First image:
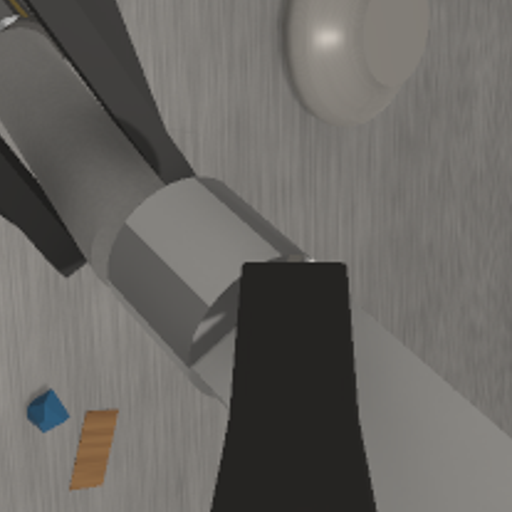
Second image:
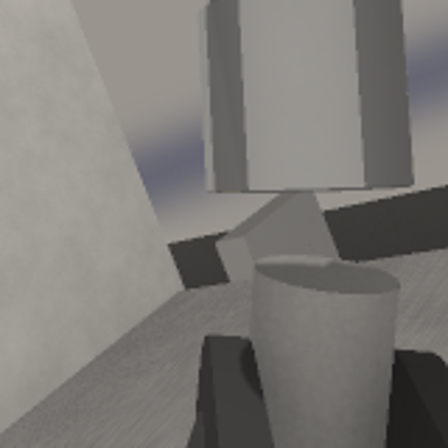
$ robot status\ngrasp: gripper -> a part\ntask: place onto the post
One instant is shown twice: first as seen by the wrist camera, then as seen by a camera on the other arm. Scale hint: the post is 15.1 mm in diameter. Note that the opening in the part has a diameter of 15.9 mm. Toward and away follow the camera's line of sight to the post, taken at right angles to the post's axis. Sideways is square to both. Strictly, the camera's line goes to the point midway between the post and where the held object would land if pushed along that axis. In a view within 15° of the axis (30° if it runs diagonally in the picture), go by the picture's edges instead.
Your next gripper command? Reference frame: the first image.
Swing the part's rear end 7 degrees to the left and 8 degrees toward the viewer, pivoting on its leading end. Shift the part 4 mm to the left and 5 mm away from the viewer. Then slide it straight on.

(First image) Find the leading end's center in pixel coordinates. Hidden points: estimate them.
(175, 244)

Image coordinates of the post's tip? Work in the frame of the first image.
(143, 245)

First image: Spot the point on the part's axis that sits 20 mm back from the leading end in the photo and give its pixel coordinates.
(267, 334)

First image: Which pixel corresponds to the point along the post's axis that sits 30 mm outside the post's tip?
(237, 378)

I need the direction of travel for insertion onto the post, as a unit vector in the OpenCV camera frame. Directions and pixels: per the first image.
[-0.46, -0.45, 0.77]

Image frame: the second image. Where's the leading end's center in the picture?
(307, 189)

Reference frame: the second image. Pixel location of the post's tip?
(325, 273)

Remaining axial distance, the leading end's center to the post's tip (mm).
10 mm

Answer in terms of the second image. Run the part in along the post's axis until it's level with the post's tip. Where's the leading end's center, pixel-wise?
(299, 282)

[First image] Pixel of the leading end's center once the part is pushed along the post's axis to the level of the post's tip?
(147, 207)

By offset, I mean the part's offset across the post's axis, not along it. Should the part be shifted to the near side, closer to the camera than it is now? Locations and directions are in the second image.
No
